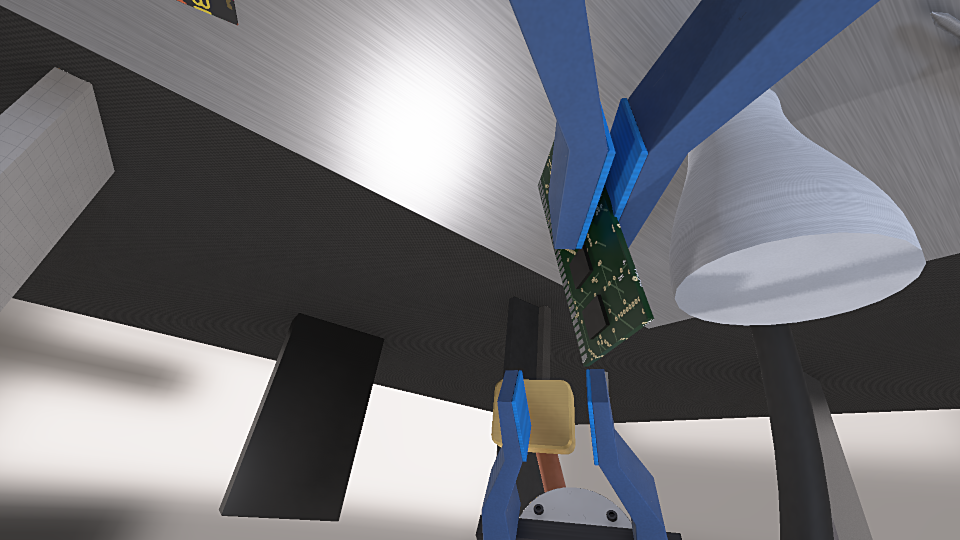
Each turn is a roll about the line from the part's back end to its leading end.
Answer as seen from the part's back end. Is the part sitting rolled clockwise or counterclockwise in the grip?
counterclockwise
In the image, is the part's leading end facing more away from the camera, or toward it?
away
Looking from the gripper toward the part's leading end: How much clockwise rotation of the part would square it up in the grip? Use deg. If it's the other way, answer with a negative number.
9
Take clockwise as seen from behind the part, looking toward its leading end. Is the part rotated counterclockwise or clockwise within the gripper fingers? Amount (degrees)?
9° counterclockwise
